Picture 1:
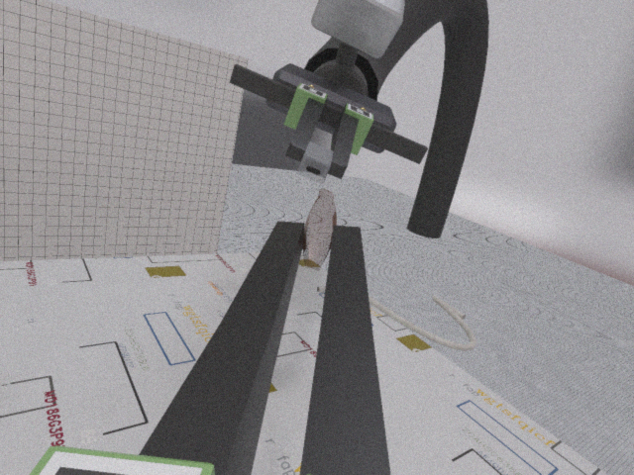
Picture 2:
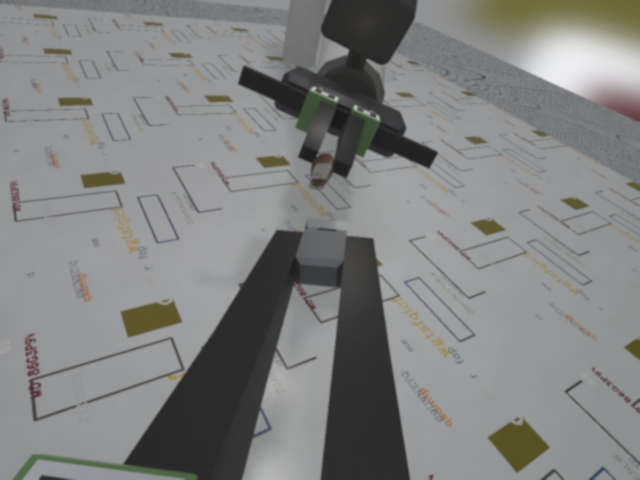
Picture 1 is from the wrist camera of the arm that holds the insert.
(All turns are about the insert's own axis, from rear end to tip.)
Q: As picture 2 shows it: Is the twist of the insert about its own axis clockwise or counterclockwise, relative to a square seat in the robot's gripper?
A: counterclockwise
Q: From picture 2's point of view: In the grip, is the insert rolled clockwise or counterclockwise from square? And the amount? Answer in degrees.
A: counterclockwise, 21°
